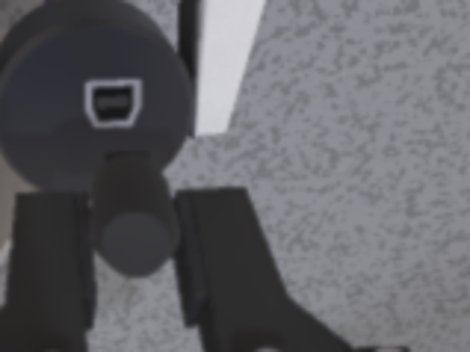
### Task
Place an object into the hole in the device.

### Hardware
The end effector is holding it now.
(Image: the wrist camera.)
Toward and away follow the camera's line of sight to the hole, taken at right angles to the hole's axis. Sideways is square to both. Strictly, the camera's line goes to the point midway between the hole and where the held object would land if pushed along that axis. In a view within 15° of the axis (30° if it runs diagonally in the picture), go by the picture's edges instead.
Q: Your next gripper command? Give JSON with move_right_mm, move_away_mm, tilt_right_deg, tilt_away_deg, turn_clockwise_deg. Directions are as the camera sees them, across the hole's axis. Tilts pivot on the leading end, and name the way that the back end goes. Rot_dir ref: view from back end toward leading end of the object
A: {"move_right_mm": 1.9, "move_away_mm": -2.7, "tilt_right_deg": 3, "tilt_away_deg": 18, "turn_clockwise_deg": 1}
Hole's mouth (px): x=113, y=103
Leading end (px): x=127, y=171
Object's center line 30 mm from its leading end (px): x=133, y=228
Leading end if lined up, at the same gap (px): x=133, y=155
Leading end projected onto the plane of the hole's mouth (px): x=108, y=118
